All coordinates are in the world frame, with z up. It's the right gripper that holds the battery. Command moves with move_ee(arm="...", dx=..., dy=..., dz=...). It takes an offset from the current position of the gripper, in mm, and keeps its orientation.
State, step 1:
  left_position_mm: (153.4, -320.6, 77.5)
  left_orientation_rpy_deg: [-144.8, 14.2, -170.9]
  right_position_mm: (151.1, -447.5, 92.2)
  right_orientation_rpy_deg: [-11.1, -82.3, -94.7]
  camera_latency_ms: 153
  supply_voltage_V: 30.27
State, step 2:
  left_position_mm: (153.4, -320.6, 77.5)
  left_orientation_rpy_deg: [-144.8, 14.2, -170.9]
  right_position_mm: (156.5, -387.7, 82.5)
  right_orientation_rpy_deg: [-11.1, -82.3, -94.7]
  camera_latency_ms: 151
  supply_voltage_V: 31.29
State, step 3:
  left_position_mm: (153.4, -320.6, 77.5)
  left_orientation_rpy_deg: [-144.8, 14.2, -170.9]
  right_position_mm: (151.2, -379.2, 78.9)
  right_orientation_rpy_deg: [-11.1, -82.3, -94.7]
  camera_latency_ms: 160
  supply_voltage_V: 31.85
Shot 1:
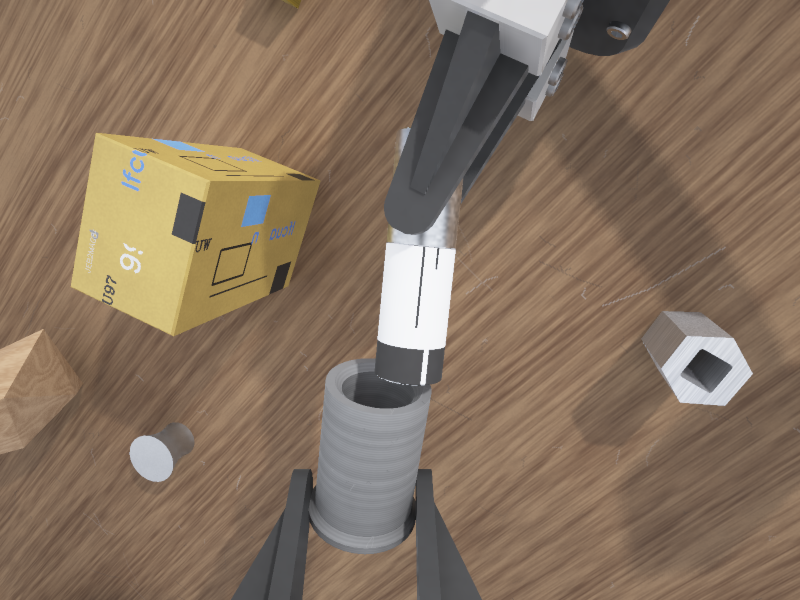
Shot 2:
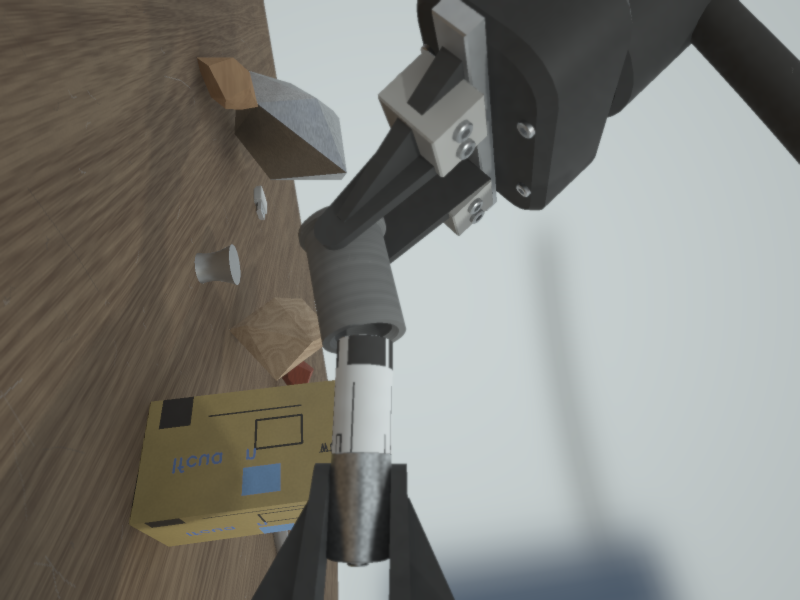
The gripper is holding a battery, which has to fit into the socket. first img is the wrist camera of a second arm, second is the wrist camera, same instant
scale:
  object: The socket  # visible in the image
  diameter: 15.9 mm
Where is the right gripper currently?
(151.2, -379.2, 78.9)
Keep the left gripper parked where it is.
move_ee(arm="left", dx=0.0, dy=0.0, dz=0.0)
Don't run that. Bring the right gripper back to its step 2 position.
move_ee(arm="right", dx=5.3, dy=-8.5, dz=3.6)
